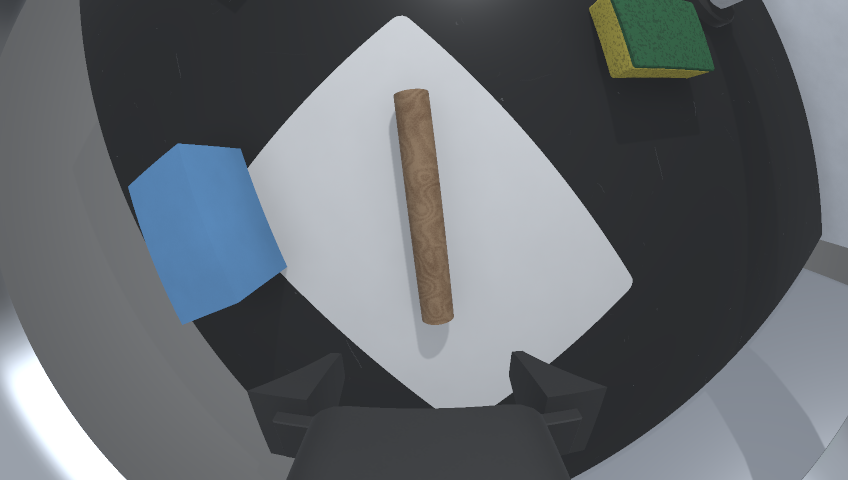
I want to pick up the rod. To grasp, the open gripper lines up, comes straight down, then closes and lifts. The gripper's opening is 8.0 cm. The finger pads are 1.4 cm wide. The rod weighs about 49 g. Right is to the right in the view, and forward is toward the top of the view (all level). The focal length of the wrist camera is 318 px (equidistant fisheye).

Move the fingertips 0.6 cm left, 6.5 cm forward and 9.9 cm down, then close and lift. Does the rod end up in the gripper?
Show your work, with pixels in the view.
Open fingertips: [362, 206] and [473, 205]
Their height above the table: 1.1 cm
Way in: clear.
The fingers overlap it by 1.4 cm from their tips.
Width at the pads: 2.6 cm
Once gripped, the pads press on it about 5° from head-on.
Weight: about 49 g
Center of mass: [425, 209], 0.3 cm horizontally from the middle of where it's gripped
The pads can hold that.
Answer: Yes.

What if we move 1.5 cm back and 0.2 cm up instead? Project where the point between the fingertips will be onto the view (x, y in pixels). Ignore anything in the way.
[426, 392]
